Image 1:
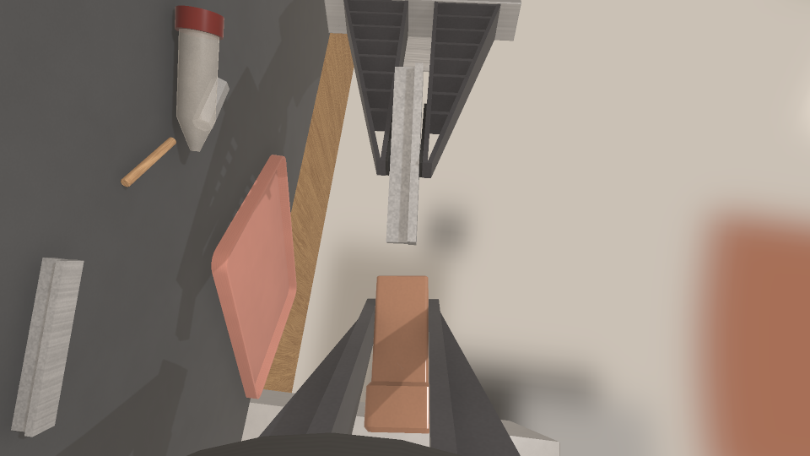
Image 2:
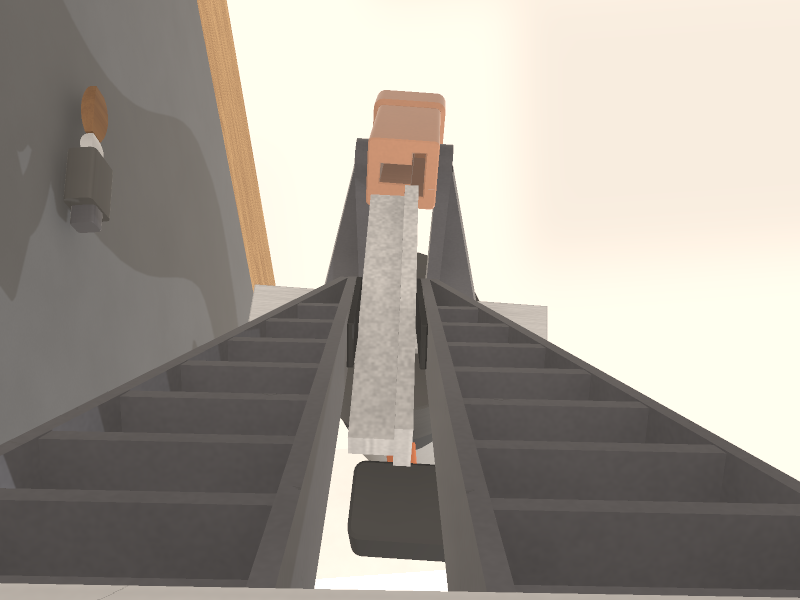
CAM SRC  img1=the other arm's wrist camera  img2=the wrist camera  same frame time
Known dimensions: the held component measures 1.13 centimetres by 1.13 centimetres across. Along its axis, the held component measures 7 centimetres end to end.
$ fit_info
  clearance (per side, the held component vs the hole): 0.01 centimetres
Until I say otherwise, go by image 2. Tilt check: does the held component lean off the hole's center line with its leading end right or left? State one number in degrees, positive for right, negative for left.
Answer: -4
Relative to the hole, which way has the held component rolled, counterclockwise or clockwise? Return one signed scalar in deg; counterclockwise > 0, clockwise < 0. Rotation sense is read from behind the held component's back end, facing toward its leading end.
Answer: +1
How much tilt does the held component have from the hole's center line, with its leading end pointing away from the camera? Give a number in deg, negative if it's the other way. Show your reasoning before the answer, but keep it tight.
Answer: If it were straight, the held component would be seen about 21° from end-on
It's seen about 38° from end-on
Its back end leans 38 - 21 = 17° away from the camera, so its leading end points towards the camera
Final answer: -17
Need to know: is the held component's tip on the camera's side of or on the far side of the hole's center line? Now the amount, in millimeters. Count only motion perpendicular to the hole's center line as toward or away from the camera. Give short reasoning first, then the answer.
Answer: Image 2: leading end at (394, 203), hole at (402, 174)
Image 1: leading end at (401, 243), hole at (403, 283)
Let g be the gap along the axis, d the offset away from image 2's camera, and s the offset to the right in image 2
s ≈ -0.9 mm
In image 2 it looks 7.2 mm out along the axis: 0.31 g + 0.95 d + 0.01 s = 7.2
In image 1 it looks 15.2 mm out along the axis: 0.95 g + 0.31 d + 0.05 s = 15.2
Solving: g = 15.2 mm, d = 2.6 mm
Final answer: Far side, 2.6 mm
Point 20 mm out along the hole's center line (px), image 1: (404, 234)
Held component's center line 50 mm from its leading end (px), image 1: (407, 118)
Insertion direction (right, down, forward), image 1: [-0.02, 0.90, -0.43]
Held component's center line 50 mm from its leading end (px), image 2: (384, 359)
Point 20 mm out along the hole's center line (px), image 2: (397, 201)
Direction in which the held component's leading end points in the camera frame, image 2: [0.03, -0.70, 0.71]
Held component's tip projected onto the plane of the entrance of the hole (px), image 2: (397, 183)
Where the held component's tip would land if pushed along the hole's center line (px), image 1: (400, 281)
